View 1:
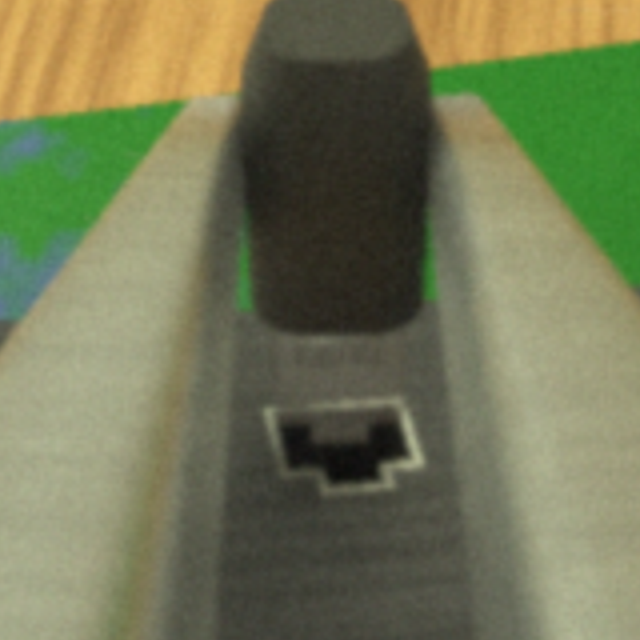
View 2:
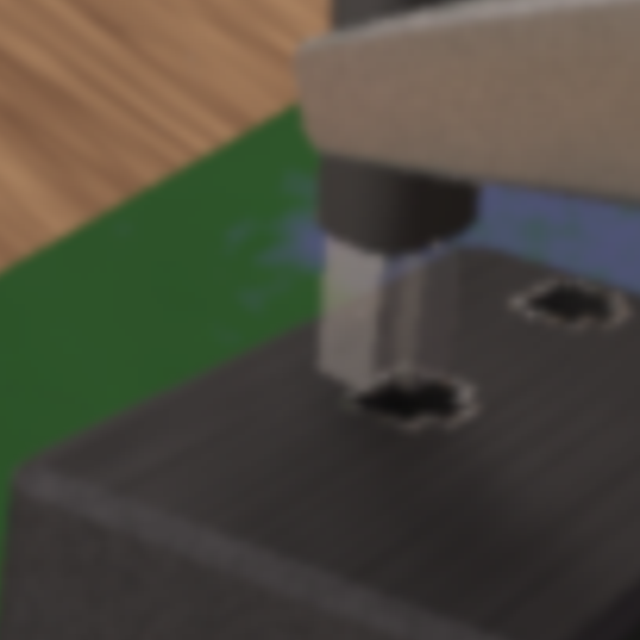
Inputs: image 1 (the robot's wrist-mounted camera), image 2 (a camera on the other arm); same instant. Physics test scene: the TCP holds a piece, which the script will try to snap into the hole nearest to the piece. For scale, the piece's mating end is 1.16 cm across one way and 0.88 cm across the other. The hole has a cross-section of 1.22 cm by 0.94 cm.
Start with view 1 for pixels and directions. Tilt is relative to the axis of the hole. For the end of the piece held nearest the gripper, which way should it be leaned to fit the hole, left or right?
right
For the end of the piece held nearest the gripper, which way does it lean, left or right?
left
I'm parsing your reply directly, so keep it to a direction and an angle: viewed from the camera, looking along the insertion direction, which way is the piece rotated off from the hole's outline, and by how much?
clockwise 12°
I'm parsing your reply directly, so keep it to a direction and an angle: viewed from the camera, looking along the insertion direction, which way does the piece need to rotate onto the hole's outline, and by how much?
counterclockwise 12°
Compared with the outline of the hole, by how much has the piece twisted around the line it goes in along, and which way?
Clockwise, 12°.
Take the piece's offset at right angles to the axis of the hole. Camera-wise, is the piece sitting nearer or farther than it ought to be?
farther
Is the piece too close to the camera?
No.
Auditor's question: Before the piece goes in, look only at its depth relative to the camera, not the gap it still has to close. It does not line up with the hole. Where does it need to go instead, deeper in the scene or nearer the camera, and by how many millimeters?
Nearer the camera, 2.6 mm
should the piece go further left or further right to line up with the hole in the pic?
further right
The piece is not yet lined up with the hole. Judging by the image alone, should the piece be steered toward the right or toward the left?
Toward the right
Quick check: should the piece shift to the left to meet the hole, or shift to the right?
It should shift to the right.
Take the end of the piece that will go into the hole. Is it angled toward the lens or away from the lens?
Away from the lens
